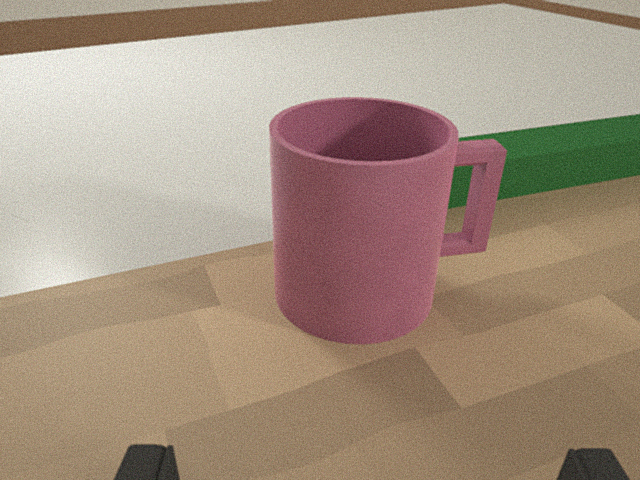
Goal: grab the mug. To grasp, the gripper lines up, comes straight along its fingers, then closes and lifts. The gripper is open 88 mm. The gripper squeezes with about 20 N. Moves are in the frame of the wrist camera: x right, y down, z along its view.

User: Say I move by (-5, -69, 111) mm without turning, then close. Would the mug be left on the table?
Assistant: Yes
